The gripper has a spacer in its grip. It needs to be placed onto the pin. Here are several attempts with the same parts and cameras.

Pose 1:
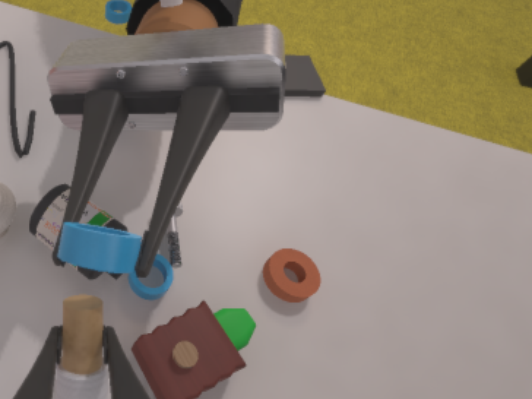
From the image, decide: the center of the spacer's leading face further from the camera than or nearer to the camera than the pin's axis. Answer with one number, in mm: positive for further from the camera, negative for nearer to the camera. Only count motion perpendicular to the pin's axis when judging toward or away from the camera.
+4

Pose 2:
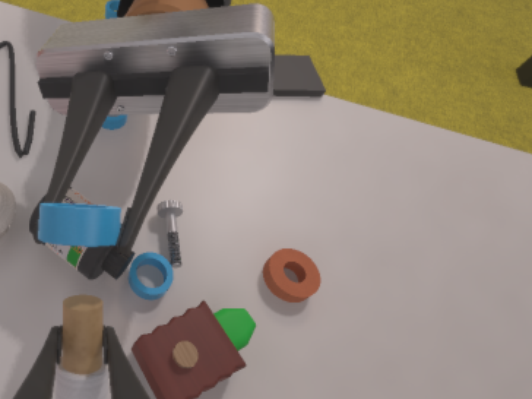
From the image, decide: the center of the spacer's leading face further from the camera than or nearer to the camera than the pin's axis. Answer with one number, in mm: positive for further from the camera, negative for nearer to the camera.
+1

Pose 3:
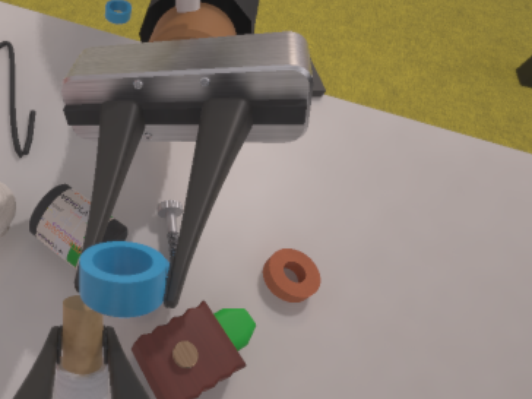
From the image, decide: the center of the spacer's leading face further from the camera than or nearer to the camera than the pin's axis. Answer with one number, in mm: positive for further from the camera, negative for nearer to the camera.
-5

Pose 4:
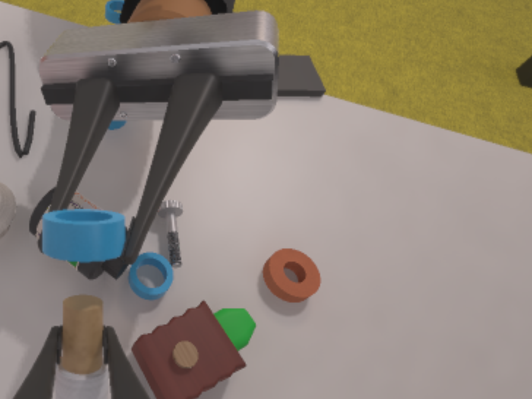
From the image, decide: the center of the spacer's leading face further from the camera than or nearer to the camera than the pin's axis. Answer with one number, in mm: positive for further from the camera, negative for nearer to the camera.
0

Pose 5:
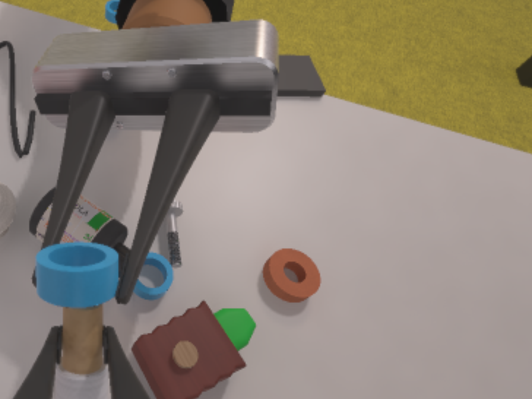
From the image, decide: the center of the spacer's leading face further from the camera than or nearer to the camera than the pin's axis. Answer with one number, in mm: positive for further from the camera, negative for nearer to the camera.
0

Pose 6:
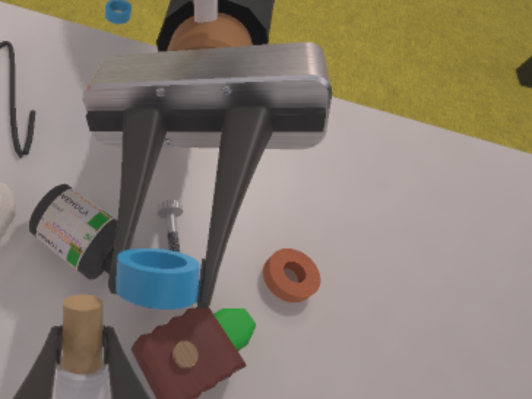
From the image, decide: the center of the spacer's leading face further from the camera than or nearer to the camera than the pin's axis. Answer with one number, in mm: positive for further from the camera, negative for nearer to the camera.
+3

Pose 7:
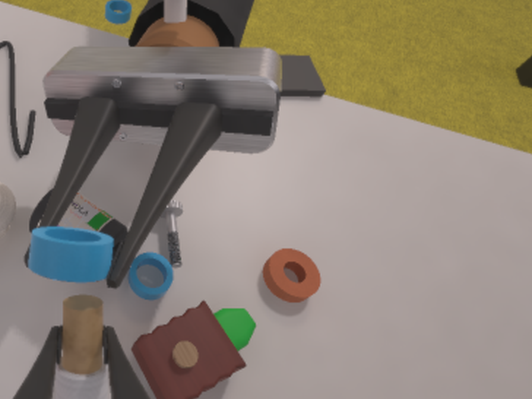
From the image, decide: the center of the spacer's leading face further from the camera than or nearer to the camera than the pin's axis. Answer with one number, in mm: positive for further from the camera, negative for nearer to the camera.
0

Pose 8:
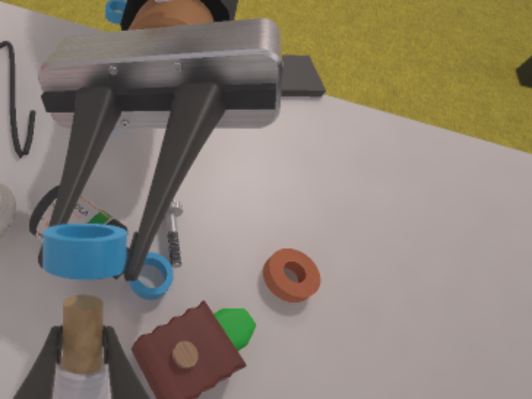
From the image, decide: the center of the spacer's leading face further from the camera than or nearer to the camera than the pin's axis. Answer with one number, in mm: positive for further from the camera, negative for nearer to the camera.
-3
